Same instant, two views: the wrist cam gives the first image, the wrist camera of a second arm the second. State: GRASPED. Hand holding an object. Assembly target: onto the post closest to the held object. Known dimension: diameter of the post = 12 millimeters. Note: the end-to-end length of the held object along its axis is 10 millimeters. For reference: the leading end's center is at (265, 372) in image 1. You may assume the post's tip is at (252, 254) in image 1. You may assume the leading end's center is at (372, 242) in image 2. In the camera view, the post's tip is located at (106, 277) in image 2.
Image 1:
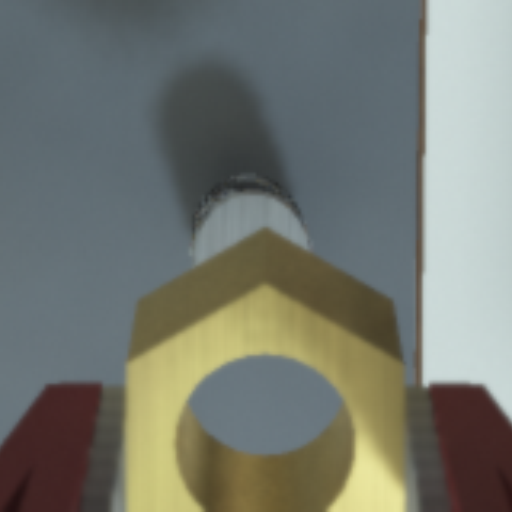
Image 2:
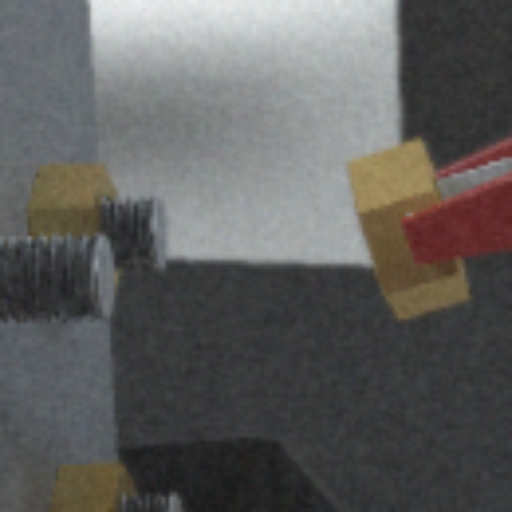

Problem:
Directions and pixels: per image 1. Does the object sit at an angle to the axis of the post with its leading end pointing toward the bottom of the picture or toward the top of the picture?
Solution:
up

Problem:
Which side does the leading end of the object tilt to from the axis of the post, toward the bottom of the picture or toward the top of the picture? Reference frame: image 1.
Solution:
up

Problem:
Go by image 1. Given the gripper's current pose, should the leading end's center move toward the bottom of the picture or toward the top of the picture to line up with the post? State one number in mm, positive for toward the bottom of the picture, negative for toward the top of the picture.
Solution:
-3.8

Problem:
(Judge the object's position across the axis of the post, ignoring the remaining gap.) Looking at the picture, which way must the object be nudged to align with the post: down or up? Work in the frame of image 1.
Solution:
Up

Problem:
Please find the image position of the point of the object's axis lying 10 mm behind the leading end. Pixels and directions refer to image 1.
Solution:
(265, 443)

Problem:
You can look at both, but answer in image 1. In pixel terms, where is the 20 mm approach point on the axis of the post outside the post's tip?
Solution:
(259, 285)

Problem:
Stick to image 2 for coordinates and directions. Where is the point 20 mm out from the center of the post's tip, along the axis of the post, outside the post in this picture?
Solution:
(255, 274)

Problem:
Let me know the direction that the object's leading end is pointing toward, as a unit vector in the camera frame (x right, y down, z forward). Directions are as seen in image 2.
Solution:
[-0.95, 0.29, 0.11]

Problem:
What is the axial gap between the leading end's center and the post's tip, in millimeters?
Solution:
35.6 mm

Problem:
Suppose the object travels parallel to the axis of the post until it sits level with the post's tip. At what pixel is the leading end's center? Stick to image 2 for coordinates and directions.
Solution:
(104, 248)

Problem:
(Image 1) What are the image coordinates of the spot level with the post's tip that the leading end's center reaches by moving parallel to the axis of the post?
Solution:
(251, 297)
